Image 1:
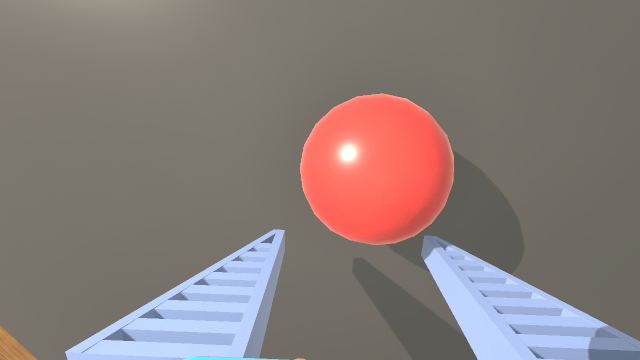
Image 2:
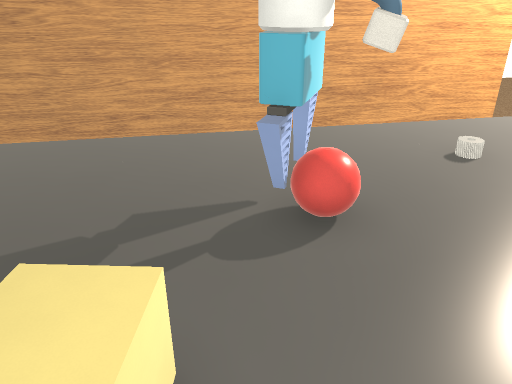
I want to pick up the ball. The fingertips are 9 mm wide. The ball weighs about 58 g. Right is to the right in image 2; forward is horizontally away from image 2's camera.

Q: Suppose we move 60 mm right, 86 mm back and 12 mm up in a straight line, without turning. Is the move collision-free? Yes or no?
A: No
